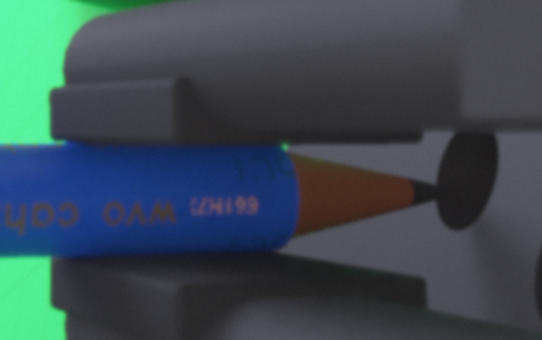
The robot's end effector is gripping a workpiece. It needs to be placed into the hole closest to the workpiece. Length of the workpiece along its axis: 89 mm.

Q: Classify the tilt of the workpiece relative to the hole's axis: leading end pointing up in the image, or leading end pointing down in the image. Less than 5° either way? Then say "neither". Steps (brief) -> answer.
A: Leading end at x=446, y=192
50 mm back along its center line: x=48, y=199
If it were straight, that would be at x=49, y=90
The difference has a component of 104.1 px down in the image
At about 8.99 px/mm, that's 104.1 / 8.99 = 11.6 mm
Its back end leans asin(11.6 / 50) = 13° that way, so its leading end points up in the image
=> up
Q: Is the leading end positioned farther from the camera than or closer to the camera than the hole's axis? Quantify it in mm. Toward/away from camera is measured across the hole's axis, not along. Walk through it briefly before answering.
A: Leading end at x=446, y=192, hole at x=466, y=174
Gap along the axis ≈ 1.6 mm
Pushed straight in, it lands at x=459, y=195
Its miss has a component of 1.8 px farther from the camera
Scale that way ≈ 4.26 px/mm
Offset = 1.8 / 4.26 = 0.4 mm
=> farther, 0.4 mm
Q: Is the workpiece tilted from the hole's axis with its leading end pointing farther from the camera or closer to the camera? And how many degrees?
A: farther, 6°
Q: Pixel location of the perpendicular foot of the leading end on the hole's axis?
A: x=453, y=171
